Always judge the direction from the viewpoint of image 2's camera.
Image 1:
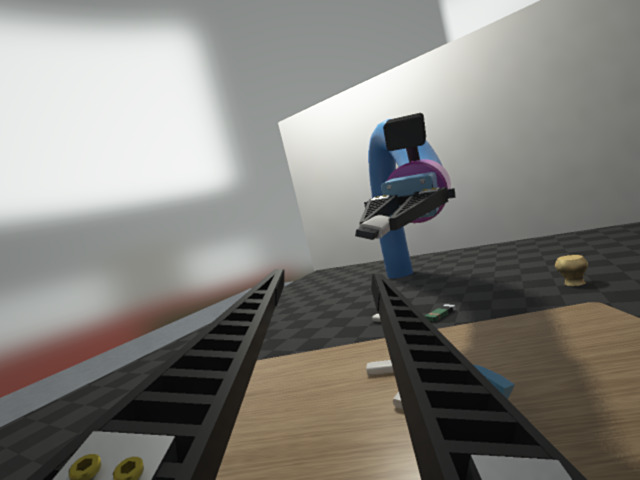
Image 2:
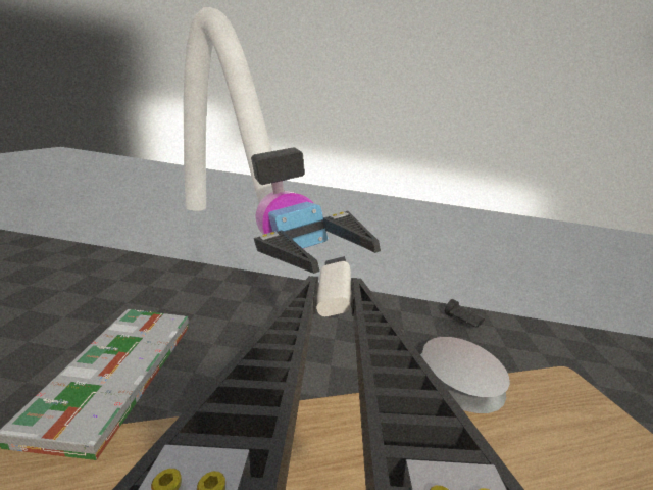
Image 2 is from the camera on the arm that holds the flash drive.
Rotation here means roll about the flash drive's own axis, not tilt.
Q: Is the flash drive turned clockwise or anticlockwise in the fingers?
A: anticlockwise

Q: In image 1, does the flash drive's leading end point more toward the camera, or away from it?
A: toward

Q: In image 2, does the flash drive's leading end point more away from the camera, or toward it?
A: away

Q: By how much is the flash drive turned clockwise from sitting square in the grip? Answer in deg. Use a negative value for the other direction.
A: -18
